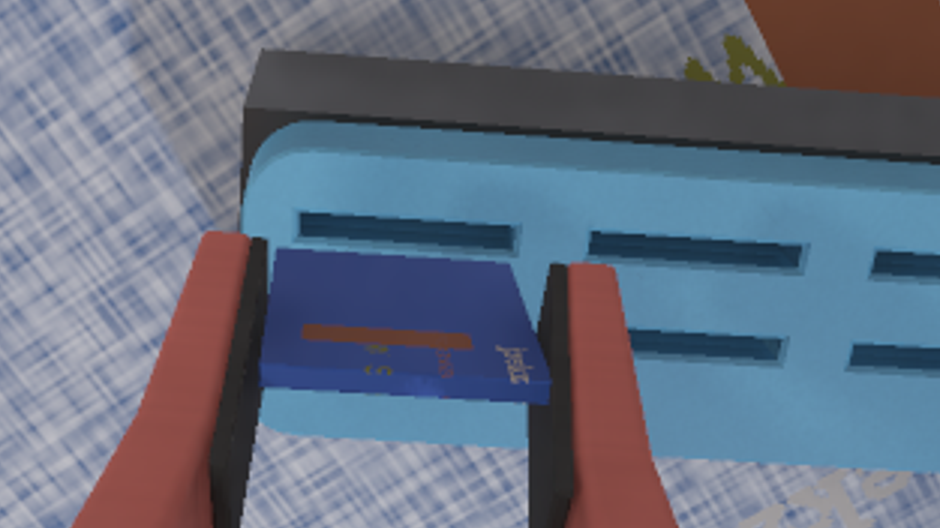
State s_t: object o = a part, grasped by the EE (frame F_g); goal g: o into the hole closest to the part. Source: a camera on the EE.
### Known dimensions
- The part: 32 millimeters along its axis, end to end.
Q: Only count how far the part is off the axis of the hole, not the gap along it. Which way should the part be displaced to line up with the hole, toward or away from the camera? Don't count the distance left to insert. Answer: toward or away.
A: away
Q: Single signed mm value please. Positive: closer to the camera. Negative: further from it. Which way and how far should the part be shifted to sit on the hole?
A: -1.7
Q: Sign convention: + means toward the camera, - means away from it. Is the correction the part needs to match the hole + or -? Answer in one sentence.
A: The correction is -.
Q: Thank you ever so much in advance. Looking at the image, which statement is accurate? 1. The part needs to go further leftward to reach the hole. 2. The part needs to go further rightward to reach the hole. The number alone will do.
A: 2
